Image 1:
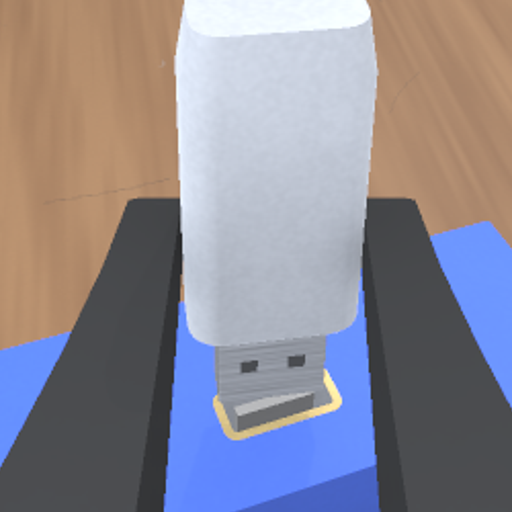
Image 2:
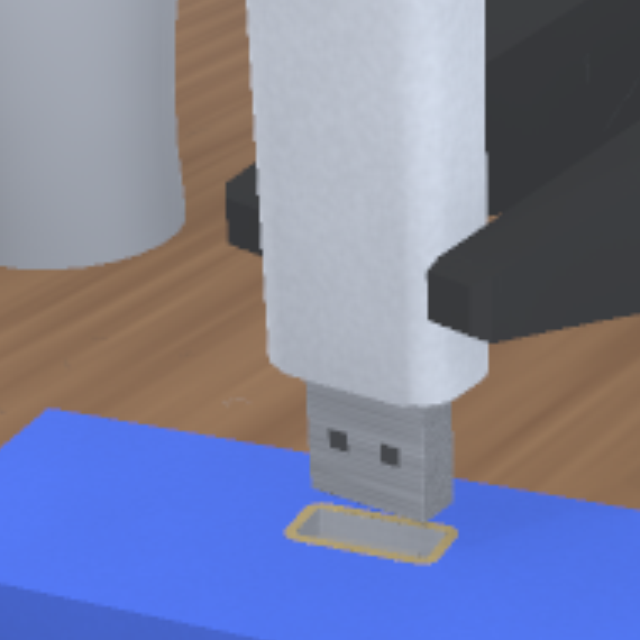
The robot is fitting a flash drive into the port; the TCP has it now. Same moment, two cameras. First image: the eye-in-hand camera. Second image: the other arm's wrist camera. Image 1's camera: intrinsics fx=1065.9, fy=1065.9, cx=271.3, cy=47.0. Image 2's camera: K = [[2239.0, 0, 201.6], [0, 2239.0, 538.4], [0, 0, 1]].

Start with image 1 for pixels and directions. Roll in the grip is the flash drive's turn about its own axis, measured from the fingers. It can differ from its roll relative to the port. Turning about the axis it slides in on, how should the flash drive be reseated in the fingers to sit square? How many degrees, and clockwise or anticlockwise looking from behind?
9 degrees clockwise

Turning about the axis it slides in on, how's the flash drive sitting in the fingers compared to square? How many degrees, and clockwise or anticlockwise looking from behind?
9 degrees anticlockwise

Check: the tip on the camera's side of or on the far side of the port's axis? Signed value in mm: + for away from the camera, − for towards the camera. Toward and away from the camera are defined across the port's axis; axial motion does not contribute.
-0.5

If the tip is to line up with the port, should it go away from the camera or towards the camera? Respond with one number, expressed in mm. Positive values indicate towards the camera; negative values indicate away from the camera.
-0.5

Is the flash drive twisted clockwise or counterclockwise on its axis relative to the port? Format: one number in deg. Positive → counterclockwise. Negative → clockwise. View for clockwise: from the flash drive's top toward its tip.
-12

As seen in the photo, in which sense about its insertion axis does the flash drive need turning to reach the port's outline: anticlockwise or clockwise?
anticlockwise

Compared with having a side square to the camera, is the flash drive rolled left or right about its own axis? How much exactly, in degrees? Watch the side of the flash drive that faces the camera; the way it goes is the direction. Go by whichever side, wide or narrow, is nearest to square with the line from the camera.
Right, 10°

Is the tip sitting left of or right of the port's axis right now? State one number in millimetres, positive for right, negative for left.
-1.1

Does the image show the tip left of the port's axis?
Yes
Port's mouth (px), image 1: (277, 401)
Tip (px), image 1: (268, 382)
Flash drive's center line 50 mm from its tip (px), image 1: (276, 6)
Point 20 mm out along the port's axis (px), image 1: (281, 277)
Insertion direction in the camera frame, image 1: [-0.02, 0.84, 0.54]
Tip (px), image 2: (381, 496)
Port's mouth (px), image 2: (370, 533)
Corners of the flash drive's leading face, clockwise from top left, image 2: (309, 489), (340, 468), (455, 503), (425, 525)
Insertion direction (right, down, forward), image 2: [0.07, 0.87, 0.50]
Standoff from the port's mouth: 3.8 mm
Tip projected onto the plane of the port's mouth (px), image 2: (383, 535)
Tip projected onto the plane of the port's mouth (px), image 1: (268, 404)
